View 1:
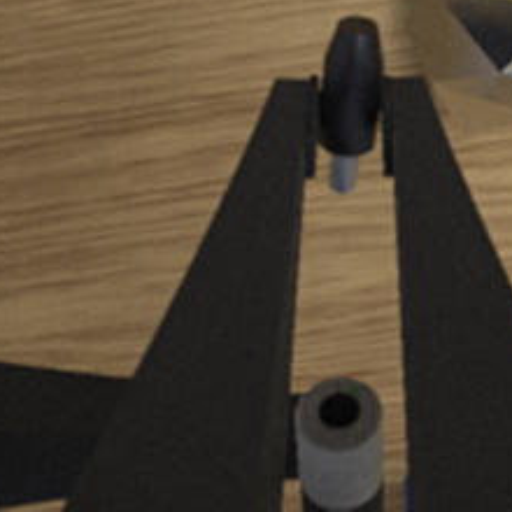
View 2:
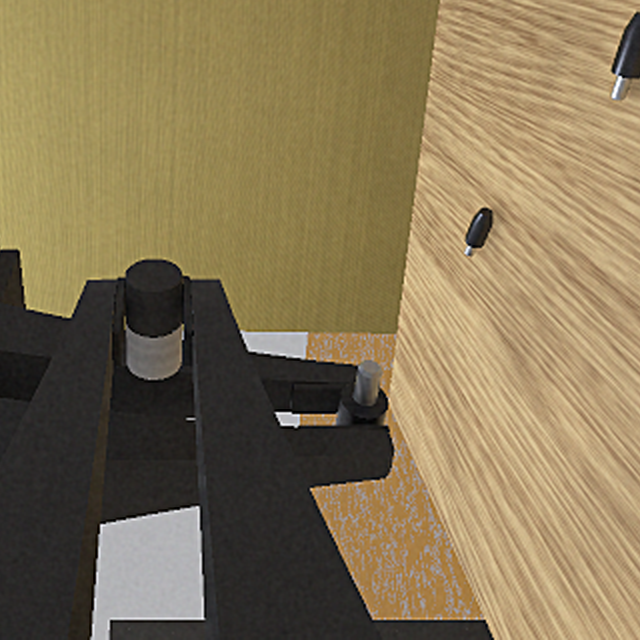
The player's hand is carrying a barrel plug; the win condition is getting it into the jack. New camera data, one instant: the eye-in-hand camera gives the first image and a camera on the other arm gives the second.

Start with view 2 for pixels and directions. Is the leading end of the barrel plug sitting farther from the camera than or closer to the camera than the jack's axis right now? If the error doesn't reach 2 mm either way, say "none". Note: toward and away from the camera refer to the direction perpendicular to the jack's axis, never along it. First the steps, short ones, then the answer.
View 2: tip at (371, 366), jack at (154, 362)
View 1: tip at (341, 187), jack at (339, 410)
Let g be the gap along the axis, d the offset away from view 2's camera, and s the offset to the right in view 2
s ≈ 48.7 mm
In view 2 it looks 2.1 mm out along the axis: 0.75 g - 0.65 d + 0.12 s = 2.1
In view 1 it looks 2.1 mm across the axis (right is positive): 1.0 d - 0.08 s = 2.1
Solving: g = 0.2 mm, d = 6.0 mm
=> Farther

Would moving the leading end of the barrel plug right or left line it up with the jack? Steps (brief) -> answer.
Tip at (371, 366), jack at (154, 362)
Gap along the axis ≈ 0.4 mm
Pushed straight in, it lands at (371, 365)
Its miss has a component of 216.5 px right
Scale that way ≈ 4.44 px/mm
Offset = 216.5 / 4.44 = 48.8 mm
=> Left

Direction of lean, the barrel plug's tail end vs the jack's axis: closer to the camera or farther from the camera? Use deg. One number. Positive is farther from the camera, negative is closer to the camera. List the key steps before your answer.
Tip at (371, 366)
10 mm back along its center line: (365, 396)
If it were straight, that would be at (365, 399)
The difference has a component of 3.3 px farther from the camera
At about 3.07 px/mm, that's 3.3 / 3.07 = 1.1 mm
Its tail end leans asin(1.1 / 10) = 6° that way, so its tip points closer to the camera
=> 6
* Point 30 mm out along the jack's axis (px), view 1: (332, 242)
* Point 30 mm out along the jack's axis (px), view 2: (155, 458)
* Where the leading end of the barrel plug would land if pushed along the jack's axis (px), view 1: (341, 189)
